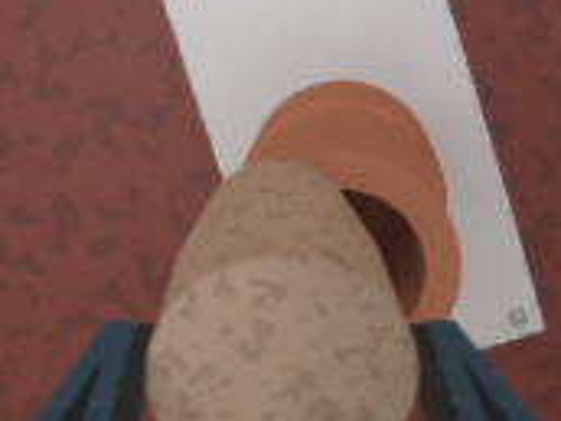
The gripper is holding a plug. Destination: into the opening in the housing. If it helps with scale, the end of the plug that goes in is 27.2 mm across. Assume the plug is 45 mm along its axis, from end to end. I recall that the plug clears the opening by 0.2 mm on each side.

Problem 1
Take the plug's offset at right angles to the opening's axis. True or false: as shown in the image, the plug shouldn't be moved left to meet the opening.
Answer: True
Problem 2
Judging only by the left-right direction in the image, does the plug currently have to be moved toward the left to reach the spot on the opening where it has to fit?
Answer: No
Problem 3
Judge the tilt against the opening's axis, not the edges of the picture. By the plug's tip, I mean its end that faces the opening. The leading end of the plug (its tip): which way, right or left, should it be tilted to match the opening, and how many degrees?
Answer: Right, 5°
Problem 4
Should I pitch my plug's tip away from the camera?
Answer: Yes.
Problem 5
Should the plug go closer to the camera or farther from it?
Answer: Farther
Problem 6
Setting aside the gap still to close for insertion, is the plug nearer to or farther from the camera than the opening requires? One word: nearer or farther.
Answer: nearer
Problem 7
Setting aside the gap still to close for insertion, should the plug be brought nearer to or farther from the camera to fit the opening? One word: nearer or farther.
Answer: farther
